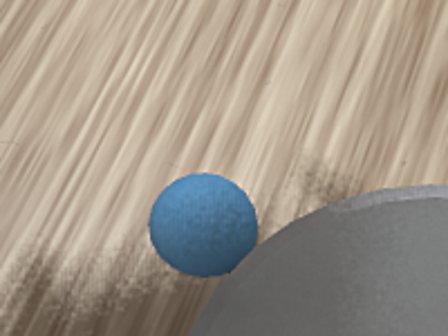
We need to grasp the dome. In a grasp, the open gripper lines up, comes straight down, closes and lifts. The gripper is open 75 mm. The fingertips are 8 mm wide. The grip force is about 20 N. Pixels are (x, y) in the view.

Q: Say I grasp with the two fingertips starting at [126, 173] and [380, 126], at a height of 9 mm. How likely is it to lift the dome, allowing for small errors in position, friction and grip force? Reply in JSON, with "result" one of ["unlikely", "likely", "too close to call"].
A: {"result": "unlikely"}
